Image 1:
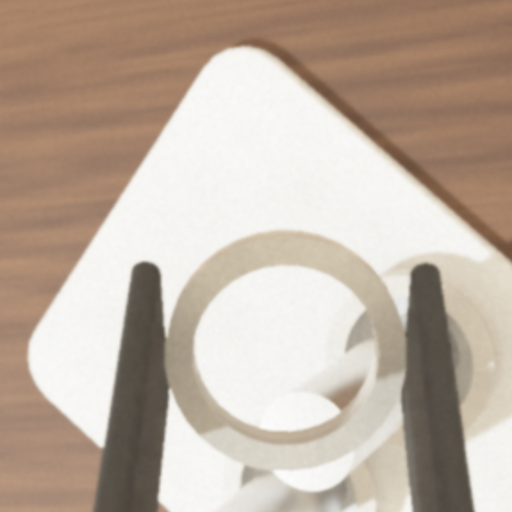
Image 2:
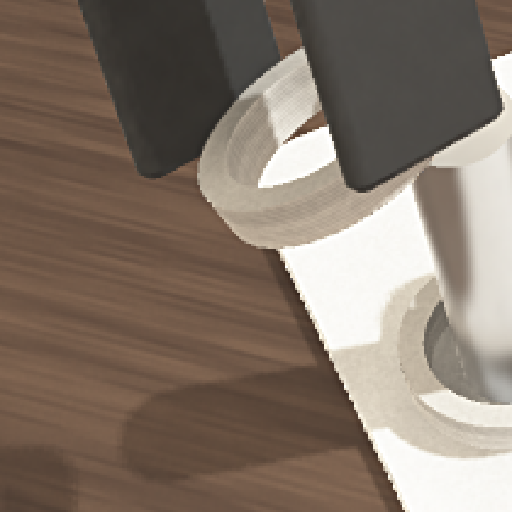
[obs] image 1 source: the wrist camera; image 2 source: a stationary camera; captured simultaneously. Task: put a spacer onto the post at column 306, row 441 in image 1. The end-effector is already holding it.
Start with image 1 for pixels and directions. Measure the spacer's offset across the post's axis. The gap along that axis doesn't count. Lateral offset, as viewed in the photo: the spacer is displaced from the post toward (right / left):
Right
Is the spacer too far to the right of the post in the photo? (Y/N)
Y
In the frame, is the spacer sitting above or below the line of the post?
Above
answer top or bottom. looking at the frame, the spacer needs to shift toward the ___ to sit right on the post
bottom
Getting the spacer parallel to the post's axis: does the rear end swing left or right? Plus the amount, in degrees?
Left, 25.1 degrees
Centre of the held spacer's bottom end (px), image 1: (285, 345)
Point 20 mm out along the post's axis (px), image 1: (245, 488)
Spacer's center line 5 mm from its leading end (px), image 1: (286, 355)
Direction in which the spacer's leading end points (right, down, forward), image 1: [-0.05, -0.31, 0.95]
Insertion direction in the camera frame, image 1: [0.38, -0.29, 0.88]
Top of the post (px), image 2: (455, 120)
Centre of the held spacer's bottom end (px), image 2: (344, 152)
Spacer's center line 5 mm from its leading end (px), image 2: (320, 119)
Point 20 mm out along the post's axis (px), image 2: (426, 1)
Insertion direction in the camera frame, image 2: [0.04, 0.54, 0.84]
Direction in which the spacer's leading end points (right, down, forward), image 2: [0.42, 0.64, 0.64]
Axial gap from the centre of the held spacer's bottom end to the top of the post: 12 mm
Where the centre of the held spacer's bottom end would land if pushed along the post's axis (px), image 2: (365, 218)
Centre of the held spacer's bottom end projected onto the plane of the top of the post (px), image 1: (319, 324)
